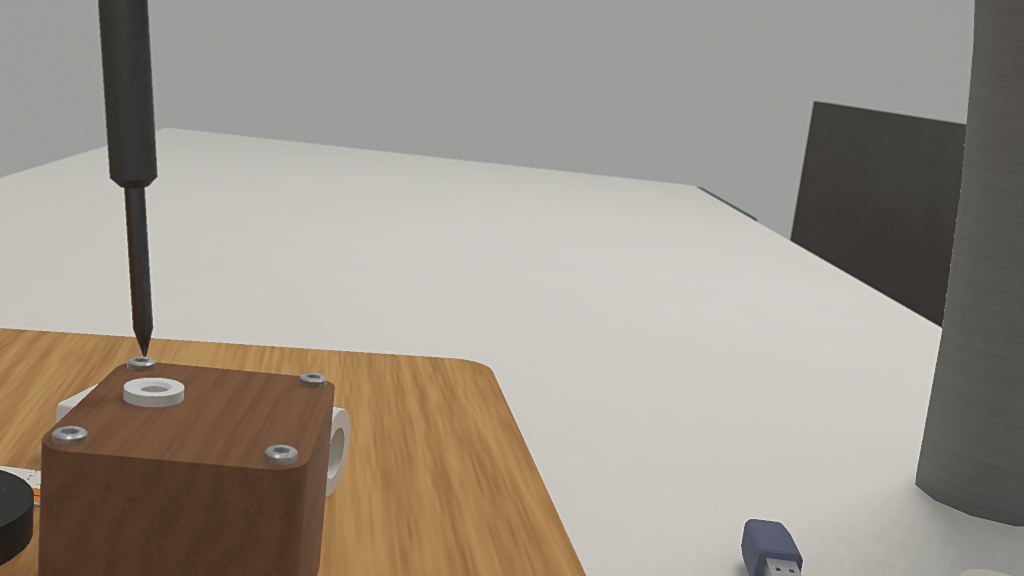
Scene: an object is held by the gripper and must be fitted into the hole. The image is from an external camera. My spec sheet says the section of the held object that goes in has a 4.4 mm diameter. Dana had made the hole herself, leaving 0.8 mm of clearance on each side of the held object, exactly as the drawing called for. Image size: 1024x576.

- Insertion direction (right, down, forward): [-0.12, 0.97, 0.20]
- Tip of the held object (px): [144, 356]

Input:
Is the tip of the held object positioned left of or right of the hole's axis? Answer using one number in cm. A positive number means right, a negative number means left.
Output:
-0.23

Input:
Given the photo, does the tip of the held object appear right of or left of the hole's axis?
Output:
Left
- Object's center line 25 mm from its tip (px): [138, 246]
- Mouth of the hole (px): [154, 386]

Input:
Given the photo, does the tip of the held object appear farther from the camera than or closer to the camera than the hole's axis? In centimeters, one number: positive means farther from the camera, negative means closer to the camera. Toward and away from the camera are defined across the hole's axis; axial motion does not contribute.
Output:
0.25

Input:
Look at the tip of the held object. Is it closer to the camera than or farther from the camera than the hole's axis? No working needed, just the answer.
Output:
Farther
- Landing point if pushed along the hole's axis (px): [143, 383]

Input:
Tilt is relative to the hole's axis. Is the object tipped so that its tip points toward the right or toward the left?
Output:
Its tip points toward the right.

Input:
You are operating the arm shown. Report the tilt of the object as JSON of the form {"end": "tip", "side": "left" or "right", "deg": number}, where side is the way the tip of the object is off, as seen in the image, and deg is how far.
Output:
{"end": "tip", "side": "right", "deg": 5.7}
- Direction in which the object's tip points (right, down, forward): [-0.02, 0.98, 0.22]
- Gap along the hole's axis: 0.62 cm
